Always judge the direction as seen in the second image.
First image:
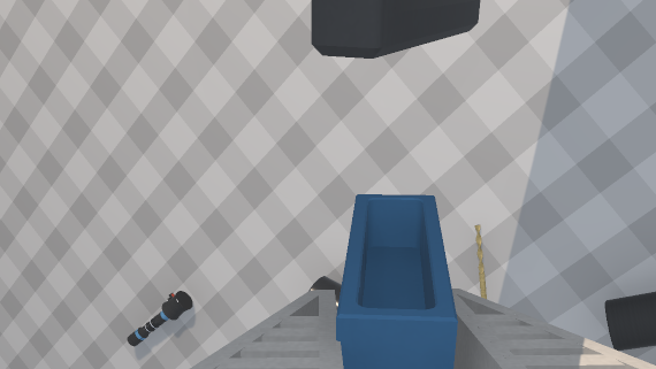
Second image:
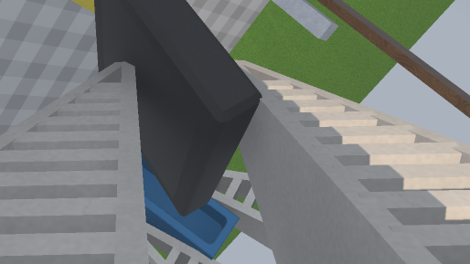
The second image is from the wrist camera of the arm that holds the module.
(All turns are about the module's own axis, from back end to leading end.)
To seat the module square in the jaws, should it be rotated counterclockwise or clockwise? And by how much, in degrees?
clockwise, 29.7°
